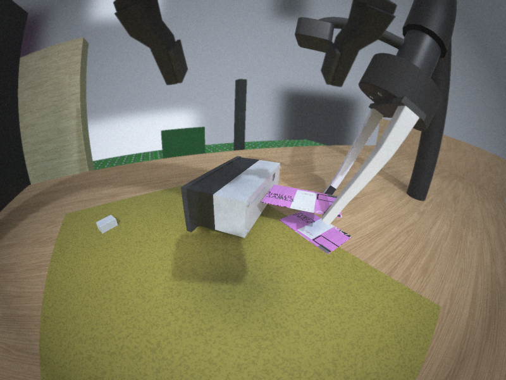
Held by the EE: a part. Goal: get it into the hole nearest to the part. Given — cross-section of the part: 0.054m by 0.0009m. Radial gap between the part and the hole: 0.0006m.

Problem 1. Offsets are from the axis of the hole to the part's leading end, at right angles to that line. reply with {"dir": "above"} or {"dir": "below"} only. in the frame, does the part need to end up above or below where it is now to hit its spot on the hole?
{"dir": "below"}
